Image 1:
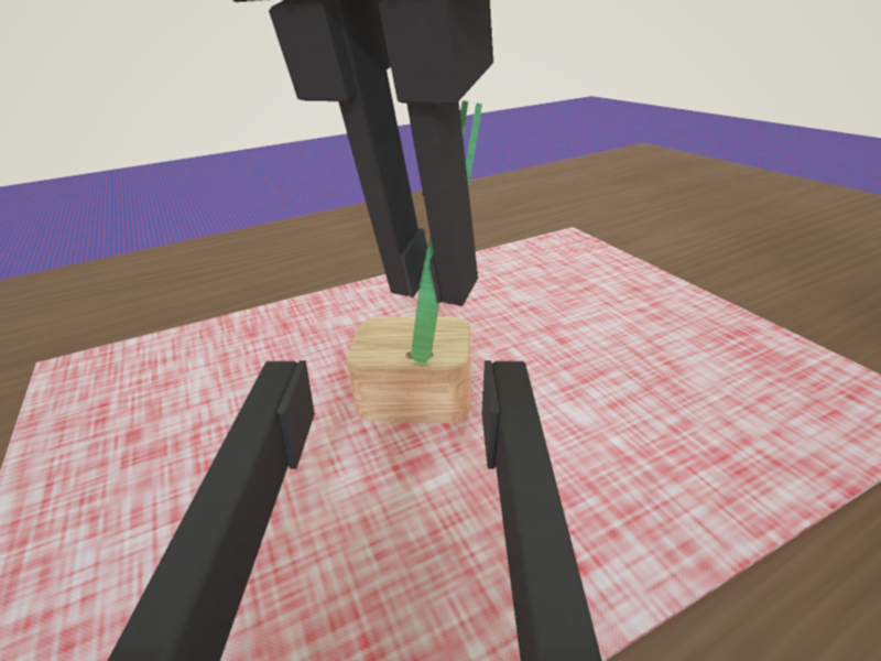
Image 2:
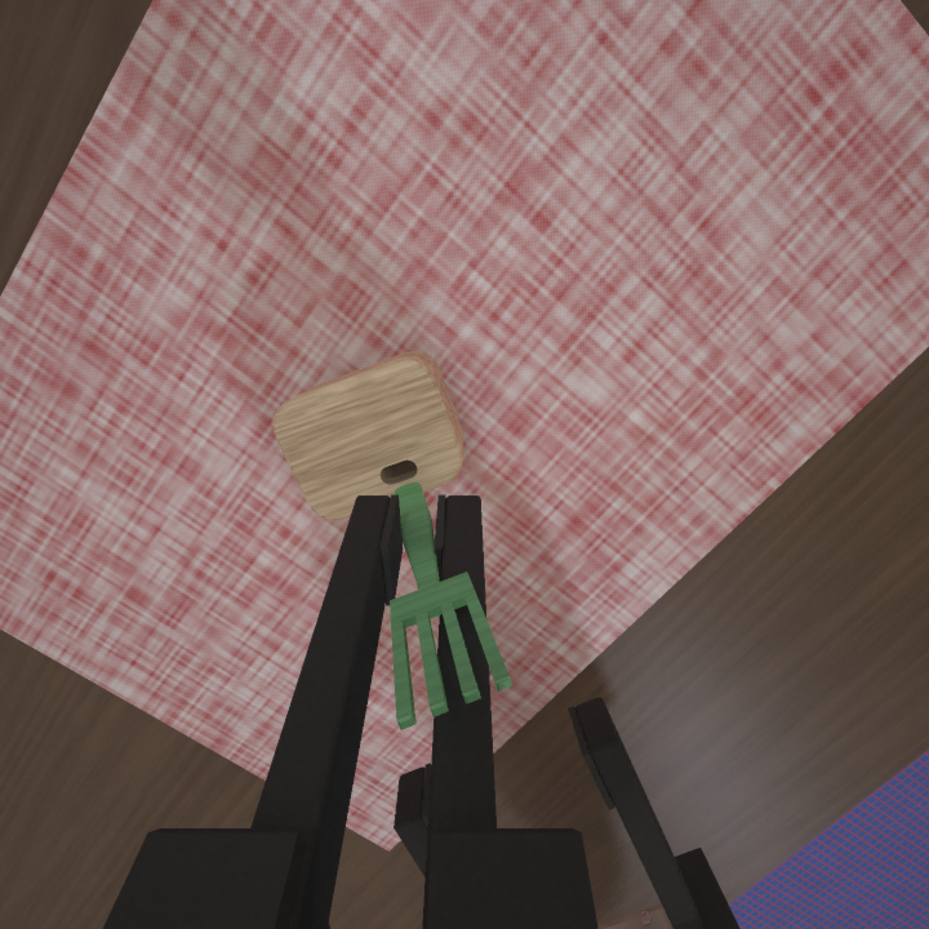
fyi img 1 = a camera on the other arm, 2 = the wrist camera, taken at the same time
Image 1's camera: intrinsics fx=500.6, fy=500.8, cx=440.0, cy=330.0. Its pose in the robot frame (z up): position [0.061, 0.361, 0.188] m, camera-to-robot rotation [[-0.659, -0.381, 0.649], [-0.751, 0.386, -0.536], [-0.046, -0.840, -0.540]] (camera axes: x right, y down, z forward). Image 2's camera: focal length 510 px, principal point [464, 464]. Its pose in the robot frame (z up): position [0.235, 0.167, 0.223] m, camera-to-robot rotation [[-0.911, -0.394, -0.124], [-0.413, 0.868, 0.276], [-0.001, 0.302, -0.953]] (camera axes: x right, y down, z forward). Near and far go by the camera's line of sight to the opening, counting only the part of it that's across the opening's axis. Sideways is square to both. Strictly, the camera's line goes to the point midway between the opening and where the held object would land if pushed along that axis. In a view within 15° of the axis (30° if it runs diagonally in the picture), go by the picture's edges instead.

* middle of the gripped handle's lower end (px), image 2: [407, 487]
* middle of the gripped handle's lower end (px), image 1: [419, 361]
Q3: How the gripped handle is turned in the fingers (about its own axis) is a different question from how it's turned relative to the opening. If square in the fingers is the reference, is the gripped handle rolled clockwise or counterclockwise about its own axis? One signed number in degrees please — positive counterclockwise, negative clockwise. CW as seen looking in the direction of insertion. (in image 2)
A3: 18
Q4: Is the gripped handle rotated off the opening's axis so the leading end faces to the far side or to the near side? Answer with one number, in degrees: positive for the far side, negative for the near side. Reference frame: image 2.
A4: 7
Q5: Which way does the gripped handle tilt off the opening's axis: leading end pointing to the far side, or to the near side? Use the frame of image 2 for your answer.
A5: far side
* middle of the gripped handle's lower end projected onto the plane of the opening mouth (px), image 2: [407, 486]
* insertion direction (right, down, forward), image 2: [0.00, -0.30, 0.95]
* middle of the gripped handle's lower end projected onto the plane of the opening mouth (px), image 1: [420, 362]
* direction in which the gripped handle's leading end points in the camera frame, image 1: [-0.14, 0.83, 0.54]
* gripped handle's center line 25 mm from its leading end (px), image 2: [411, 507]
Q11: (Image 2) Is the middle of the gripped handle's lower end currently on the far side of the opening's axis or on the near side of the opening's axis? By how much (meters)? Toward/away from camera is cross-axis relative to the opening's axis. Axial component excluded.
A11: far side, 0.004 m
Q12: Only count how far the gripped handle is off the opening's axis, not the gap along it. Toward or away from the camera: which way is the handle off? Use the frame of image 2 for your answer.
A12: Away from the camera
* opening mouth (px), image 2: [398, 472]
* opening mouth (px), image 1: [419, 355]
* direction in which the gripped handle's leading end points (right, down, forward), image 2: [-0.17, -0.23, 0.96]
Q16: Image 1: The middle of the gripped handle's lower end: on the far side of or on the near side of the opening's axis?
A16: near side
